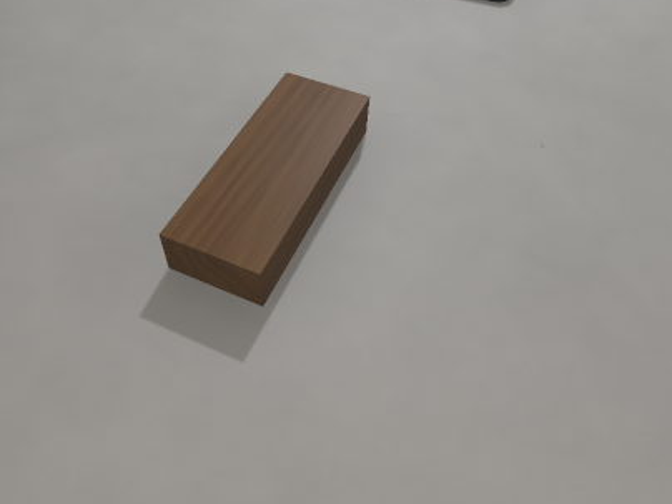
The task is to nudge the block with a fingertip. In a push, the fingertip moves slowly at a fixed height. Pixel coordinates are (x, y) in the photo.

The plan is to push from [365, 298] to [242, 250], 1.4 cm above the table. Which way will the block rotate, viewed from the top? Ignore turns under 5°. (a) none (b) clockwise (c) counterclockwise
b
